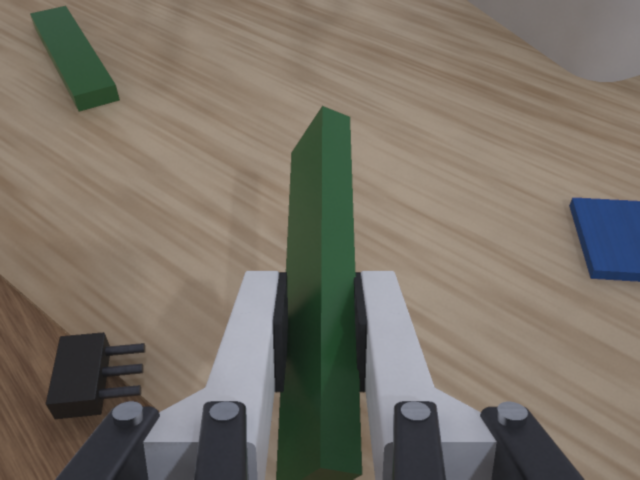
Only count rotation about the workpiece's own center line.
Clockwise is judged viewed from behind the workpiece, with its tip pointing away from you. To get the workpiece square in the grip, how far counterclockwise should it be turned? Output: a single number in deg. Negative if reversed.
+27

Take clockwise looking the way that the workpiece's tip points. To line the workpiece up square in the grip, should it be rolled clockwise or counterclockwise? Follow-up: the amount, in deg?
27° counterclockwise

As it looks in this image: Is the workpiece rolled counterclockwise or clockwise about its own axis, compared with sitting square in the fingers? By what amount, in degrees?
27° clockwise

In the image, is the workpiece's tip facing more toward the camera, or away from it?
away
